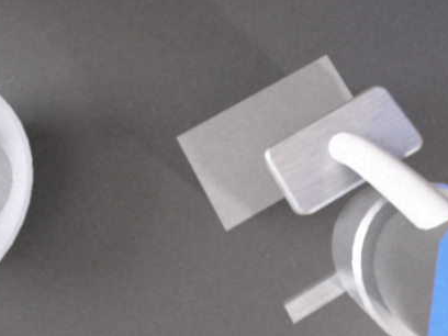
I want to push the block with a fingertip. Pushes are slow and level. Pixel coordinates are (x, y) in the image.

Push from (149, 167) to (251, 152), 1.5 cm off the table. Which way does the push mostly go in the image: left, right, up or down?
right

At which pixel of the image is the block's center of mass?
(270, 145)

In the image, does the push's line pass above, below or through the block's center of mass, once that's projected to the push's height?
Through it

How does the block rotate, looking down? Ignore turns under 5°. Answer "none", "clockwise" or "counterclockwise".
none
